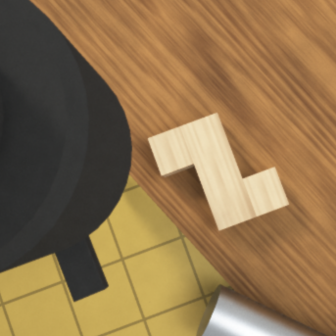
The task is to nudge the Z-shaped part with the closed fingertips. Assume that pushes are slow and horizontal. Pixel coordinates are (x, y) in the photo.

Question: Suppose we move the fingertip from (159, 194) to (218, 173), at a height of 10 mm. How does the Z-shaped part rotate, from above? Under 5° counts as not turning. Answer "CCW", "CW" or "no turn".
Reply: no turn

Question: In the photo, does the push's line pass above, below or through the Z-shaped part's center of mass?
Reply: Through it

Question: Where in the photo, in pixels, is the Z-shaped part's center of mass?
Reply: (217, 172)

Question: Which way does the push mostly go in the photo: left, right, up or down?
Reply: right
